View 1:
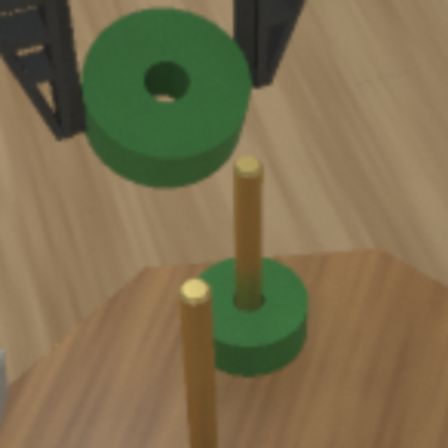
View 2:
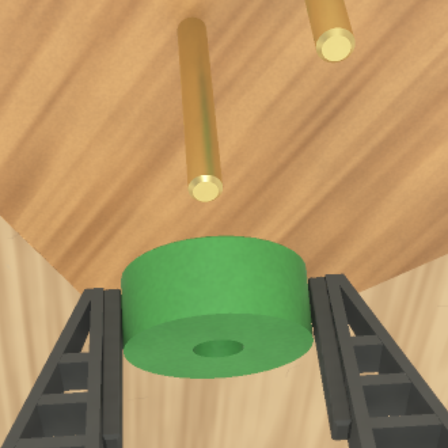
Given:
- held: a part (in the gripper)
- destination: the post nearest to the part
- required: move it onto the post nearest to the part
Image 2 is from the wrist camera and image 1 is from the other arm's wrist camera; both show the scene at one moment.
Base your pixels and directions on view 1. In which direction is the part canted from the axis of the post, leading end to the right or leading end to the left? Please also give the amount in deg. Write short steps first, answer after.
Leading end at [162, 115]
10 mm back along its center line: [166, 86]
If it were straight, that would be at [159, 69]
The difference has a component of 6.2 px to the right
At about 6.07 px/mm, that's 6.2 / 6.07 = 1.0 mm
Its tail end leans asin(1.0 / 10) = 6° that way, so its leading end points to the left
So: 6° left
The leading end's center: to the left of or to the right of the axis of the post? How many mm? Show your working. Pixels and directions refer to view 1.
Leading end at [162, 115], post at [194, 288]
Gap along the axis ≈ 33.2 mm
Pushed straight on, it lands at [172, 248]
Its miss has a component of 19.1 px to the left
Scale that way ≈ 5.26 px/mm
Offset = 19.1 / 5.26 = 3.6 mm
So: 3.6 mm left
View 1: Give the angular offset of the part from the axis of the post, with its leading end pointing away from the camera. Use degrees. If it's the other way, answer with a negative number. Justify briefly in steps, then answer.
If it were straight, the part would be seen about 49° from end-on
It's seen about 29° from end-on
Its tail end leans 49 - 29 = 20° nearer to the camera, so its leading end points further from the camera
So: 20
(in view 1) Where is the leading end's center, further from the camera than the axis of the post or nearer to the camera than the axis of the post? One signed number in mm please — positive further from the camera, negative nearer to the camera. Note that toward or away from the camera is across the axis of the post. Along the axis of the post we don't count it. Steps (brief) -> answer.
View 1: leading end at [162, 115], post at [194, 288]
View 2: leading end at [213, 276], post at [205, 191]
Let g be the gap along the axis, d the offset away from view 1's camera, and s the offset to the right in view 1
s ≈ -3.6 mm
In view 1 it looks 29.9 mm out along the axis: 0.66 g + 0.75 d + 0.01 s = 29.9
In view 2 it looks 12.5 mm out along the axis: 0.64 g - 0.73 d + 0.25 s = 12.5
Solving: g = 33.2 mm, d = 10.7 mm
So: 10.7
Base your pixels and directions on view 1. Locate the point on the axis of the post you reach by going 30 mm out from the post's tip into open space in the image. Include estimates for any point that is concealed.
[187, 171]
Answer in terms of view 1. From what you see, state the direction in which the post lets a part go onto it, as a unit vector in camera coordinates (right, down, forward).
[0.02, 0.61, 0.79]
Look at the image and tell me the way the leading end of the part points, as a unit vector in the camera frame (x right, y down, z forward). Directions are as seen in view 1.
[-0.11, 0.30, 0.95]
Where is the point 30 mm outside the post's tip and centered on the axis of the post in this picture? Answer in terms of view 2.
[216, 312]
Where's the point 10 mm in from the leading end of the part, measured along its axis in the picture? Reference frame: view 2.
[217, 338]
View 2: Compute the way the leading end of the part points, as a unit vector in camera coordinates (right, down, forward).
[-0.06, -0.94, 0.33]
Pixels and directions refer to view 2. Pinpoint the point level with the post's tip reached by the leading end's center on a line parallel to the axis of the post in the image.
[201, 140]
